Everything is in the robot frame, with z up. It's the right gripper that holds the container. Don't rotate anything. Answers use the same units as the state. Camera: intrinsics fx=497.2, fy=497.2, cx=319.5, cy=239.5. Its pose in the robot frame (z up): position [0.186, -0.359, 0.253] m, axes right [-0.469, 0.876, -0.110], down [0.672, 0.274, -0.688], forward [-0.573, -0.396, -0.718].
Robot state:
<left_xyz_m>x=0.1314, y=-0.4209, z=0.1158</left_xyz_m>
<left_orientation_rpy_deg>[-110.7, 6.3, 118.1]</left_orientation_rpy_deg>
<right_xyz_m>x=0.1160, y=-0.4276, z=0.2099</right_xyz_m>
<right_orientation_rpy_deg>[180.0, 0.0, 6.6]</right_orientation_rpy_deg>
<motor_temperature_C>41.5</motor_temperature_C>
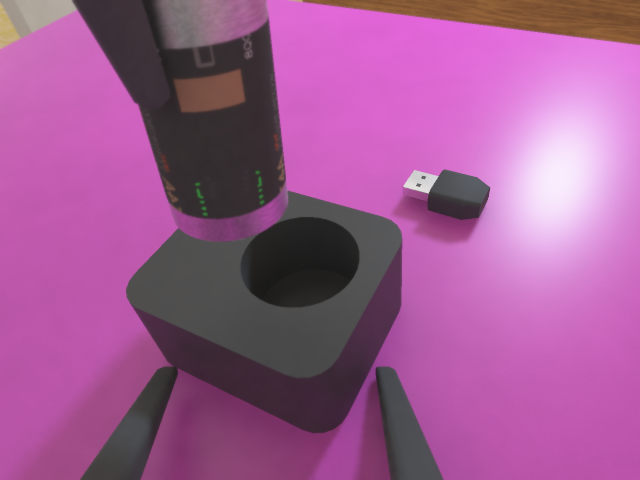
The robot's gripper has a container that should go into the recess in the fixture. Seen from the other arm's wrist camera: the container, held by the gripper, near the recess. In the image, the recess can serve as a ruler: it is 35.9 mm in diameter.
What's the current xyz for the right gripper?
x=0.1160, y=-0.4276, z=0.2099
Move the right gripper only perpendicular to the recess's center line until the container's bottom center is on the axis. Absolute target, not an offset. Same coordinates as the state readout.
x=0.1028, y=-0.4205, z=0.2099
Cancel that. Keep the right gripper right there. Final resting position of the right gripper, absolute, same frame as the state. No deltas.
x=0.1160, y=-0.4276, z=0.2099
